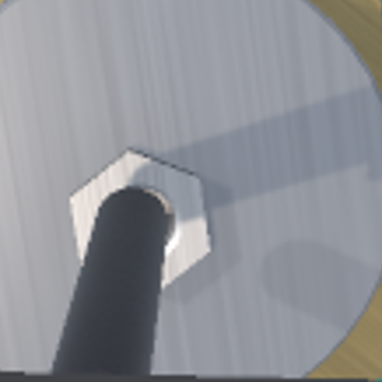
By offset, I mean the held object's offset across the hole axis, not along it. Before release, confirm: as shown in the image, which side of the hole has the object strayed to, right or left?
Left

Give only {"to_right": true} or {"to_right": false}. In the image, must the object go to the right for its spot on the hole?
{"to_right": true}

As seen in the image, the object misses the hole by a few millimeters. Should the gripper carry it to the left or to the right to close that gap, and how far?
To the right, 1.6 mm

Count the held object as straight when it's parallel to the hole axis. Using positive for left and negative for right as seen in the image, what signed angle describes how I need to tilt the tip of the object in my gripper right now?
5°

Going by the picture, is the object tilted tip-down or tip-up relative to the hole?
tip-up

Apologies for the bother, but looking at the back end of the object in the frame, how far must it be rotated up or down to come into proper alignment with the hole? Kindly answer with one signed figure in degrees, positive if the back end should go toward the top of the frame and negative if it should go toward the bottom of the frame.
+4°

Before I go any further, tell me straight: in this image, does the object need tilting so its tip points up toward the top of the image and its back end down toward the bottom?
No

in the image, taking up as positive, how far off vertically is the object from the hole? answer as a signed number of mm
+2.8 mm

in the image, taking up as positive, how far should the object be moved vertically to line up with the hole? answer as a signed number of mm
-2.8 mm

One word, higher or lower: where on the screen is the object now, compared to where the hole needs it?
higher
